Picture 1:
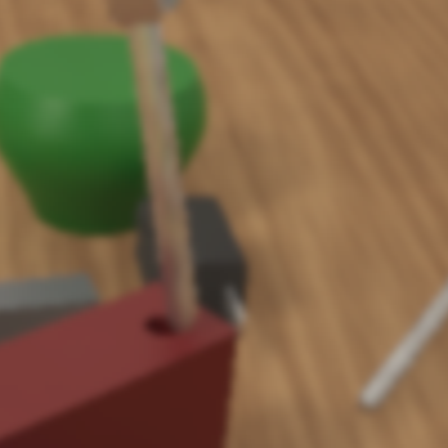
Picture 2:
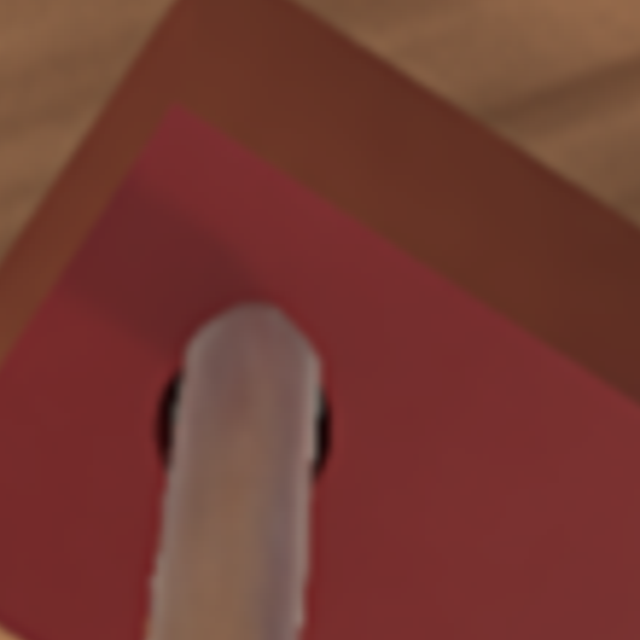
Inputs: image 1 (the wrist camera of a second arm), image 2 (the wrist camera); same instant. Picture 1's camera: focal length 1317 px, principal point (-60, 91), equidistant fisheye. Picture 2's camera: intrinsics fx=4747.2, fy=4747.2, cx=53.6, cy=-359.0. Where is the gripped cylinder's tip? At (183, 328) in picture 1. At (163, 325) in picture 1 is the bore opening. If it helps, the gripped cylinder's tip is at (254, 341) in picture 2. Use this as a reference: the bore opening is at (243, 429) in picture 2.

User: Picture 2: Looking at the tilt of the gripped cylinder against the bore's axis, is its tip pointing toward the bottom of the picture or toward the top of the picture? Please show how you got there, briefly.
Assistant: Tip at (254, 341)
20 mm back along its center line: (232, 551)
If it were straight, that would be at (240, 462)
The difference has a component of 91.0 px toward the bottom of the picture
At about 25.05 px/mm, that's 91.0 / 25.05 = 3.6 mm
Its tail end leans asin(3.6 / 20) = 10° that way, so its tip points toward the top of the picture
So: Up
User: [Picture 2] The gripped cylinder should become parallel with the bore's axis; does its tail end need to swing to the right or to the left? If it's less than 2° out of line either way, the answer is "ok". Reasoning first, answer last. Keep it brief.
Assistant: Tip at (254, 341)
20 mm back along its center line: (232, 551)
If it were straight, that would be at (240, 462)
The difference has a component of 8.1 px to the left
At about 25.6 px/mm, that's 8.1 / 25.6 = 0.3 mm
Its tail end leans asin(0.3 / 20) = 1° that way, so its tip points to the right
So: ok
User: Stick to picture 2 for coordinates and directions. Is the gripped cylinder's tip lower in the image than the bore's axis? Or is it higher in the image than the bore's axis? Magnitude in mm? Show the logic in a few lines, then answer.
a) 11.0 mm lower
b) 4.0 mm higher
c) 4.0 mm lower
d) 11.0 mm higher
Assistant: Tip at (254, 341), bore at (243, 429)
Gap along the axis ≈ 0.5 mm
Pushed straight in, it lands at (254, 338)
Its miss has a component of 91.1 px toward the top of the picture
Scale that way ≈ 22.65 px/mm
Offset = 91.1 / 22.65 = 4.0 mm
So: b
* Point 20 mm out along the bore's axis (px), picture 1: (170, 233)
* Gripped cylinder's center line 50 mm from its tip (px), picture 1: (151, 80)
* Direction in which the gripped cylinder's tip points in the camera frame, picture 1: [0.18, 0.94, 0.28]
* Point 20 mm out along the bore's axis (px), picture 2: (229, 560)
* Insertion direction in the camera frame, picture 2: [0.07, -0.09, 0.99]
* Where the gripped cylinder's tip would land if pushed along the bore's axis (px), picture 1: (183, 330)
